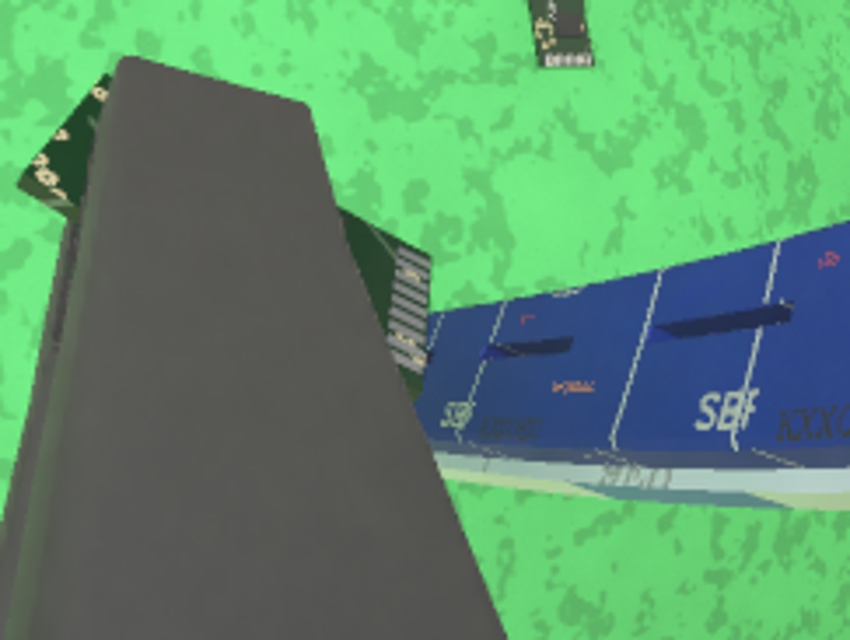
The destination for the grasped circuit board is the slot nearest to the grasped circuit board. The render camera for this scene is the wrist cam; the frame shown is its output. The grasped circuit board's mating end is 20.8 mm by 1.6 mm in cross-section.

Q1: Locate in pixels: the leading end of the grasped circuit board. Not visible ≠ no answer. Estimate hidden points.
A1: [424, 324]
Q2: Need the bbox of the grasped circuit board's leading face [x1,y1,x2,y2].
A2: [413, 256, 433, 404]
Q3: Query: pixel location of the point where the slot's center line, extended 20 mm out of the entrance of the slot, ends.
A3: [555, 249]
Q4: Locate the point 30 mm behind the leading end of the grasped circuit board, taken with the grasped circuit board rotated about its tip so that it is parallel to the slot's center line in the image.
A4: [126, 177]
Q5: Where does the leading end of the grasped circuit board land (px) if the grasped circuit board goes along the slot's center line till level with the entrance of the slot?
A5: [643, 416]
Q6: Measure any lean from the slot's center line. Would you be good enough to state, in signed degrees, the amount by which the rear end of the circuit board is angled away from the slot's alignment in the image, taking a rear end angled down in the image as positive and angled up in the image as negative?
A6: -2°
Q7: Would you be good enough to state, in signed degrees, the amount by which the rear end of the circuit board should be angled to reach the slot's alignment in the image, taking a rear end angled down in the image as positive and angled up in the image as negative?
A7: +2°
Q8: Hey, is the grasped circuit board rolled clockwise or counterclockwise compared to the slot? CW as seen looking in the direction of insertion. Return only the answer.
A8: Clockwise
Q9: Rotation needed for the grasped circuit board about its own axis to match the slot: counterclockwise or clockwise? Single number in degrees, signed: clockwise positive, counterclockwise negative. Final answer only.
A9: -48
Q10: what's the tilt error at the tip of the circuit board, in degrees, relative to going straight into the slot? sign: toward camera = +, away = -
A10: +6°
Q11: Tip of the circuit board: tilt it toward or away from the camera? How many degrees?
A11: Away, 6°
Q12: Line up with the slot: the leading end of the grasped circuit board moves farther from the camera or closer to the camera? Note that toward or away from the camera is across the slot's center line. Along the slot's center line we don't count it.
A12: Closer
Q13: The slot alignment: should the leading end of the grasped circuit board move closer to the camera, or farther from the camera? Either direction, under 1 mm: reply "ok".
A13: Closer
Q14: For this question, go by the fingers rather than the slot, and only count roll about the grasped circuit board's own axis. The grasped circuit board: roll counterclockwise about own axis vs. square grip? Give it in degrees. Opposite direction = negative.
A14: 2
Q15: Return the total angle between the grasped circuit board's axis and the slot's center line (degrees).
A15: 6°
